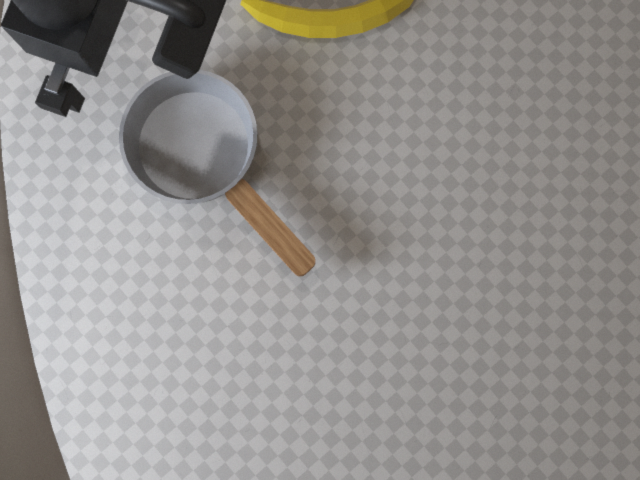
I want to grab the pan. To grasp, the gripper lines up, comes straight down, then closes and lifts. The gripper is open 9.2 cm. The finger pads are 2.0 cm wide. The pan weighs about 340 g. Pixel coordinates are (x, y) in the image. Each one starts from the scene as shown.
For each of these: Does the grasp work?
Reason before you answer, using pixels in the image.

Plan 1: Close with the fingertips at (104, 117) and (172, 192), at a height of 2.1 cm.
Way in: a finger hits the pan at (177, 198).
Answer: No

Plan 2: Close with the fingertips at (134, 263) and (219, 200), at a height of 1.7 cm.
Way in: a finger hits the pan at (216, 192).
Answer: No
